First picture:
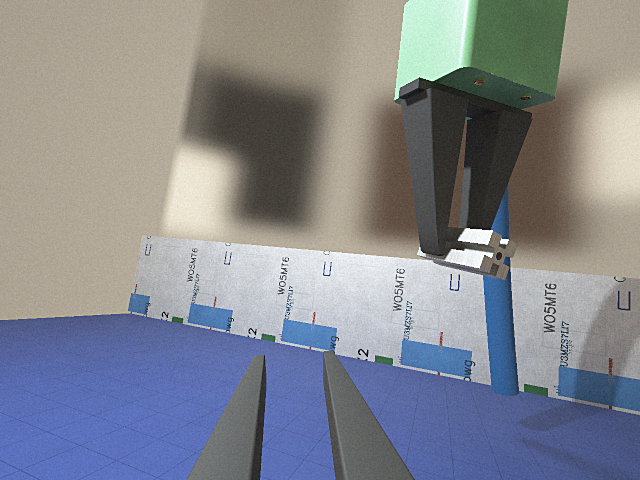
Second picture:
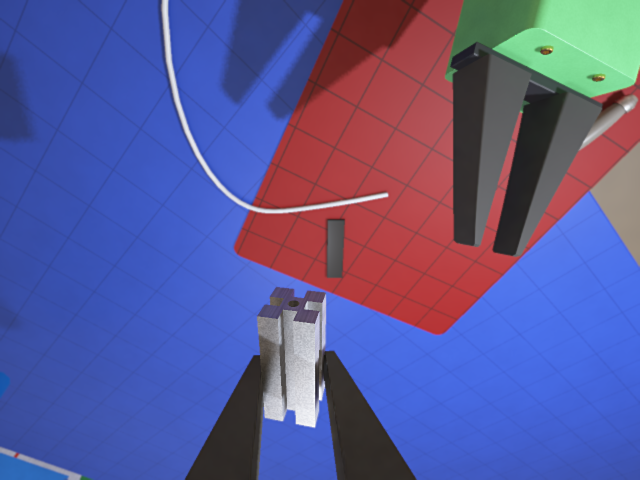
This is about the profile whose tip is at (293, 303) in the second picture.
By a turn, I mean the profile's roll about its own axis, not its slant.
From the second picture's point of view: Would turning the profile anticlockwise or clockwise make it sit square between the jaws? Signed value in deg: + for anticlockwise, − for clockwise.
17

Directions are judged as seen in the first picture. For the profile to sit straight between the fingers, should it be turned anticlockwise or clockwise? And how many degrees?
anticlockwise, 17 deg

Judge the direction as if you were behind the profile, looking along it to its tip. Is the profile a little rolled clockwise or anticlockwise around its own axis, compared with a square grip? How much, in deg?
anticlockwise, 17 deg

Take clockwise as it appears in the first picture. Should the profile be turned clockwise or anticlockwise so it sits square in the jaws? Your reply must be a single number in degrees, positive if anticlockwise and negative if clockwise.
17
